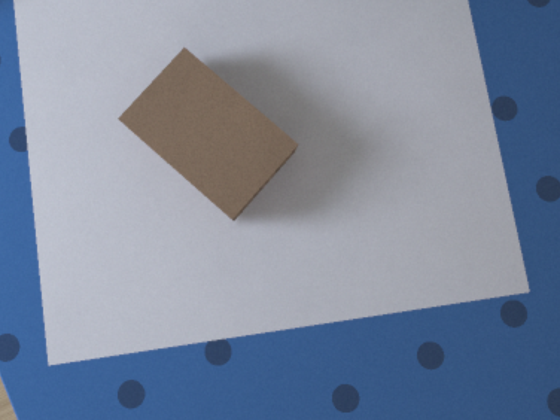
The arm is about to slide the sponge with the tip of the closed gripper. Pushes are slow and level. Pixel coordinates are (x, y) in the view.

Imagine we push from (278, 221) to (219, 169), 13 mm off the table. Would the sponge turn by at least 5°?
Yes
